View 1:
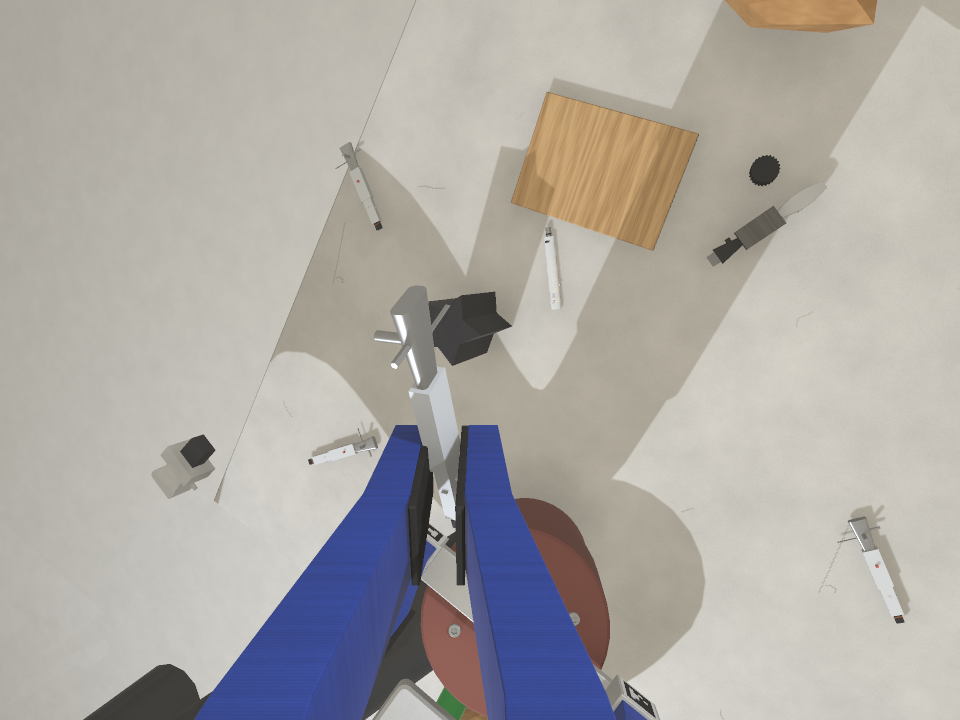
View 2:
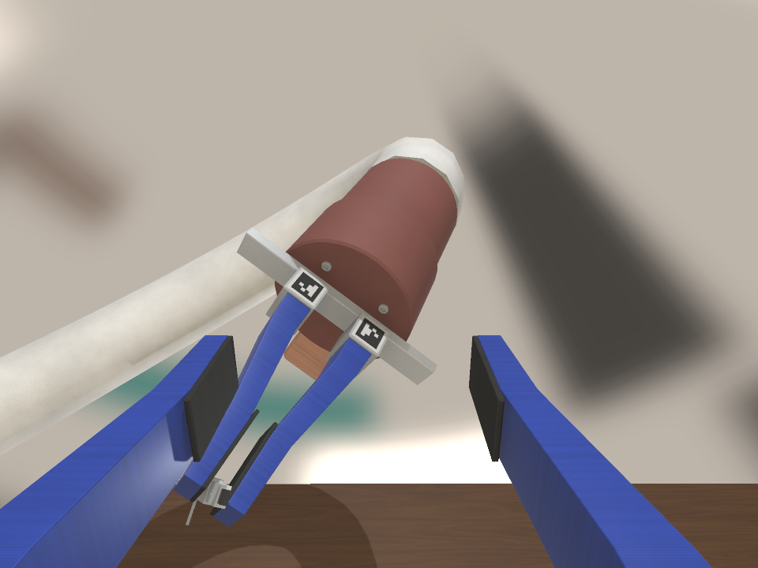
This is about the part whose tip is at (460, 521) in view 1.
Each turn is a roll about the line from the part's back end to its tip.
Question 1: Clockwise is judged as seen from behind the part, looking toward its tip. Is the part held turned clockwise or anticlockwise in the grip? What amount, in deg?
Clockwise, 19.5°
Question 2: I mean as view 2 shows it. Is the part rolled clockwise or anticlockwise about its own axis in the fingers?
Anticlockwise
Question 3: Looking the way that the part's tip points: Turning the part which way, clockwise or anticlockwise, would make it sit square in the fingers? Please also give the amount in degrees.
Anticlockwise, 19.5°
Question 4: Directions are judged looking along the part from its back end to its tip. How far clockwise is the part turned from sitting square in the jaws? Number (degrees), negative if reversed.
19.5
